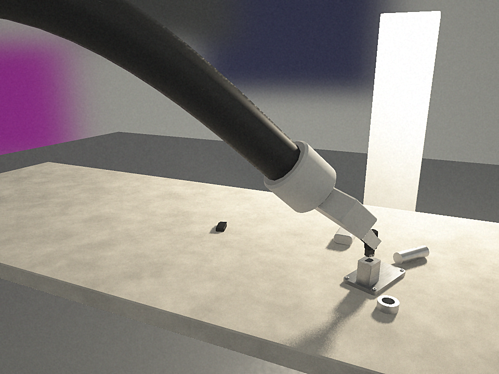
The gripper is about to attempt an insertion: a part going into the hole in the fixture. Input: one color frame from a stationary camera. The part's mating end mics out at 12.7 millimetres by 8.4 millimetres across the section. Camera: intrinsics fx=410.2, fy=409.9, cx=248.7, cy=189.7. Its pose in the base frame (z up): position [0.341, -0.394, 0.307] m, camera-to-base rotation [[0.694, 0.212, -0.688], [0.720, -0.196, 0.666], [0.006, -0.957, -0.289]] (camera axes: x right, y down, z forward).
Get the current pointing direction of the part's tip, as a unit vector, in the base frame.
[0.00, 0.05, -1.00]
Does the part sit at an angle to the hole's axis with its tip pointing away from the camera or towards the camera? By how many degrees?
Can't tell exactly from this view: probably between 18° towards and 12° away. I'd look again from closer, or from another side.
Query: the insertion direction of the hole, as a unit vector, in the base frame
[0.00, 0.00, -1.00]
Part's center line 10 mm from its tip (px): [370, 249]
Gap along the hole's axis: 8.0 mm
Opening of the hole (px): [369, 260]
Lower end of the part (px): [369, 255]
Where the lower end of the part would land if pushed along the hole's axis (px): [369, 260]
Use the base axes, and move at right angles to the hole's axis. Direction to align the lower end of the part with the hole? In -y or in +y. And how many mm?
Hard to tell from this view: somewhere between 2.0 mm -y and 9.0 mm +y. I'd look again from closer, or from another side.
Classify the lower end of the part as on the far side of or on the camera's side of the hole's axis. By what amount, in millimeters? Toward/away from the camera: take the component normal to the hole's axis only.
Hard to tell from this view: somewhere between 12.0 mm to the camera's side and 2.0 mm to the far side. A closer look or another angle would help.
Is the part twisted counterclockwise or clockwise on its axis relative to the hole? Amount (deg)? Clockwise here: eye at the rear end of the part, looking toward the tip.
Unclear from this view: probably between 33° clockwise and 17° counterclockwise. A closer look or another angle would help.
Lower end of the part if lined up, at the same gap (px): [369, 255]
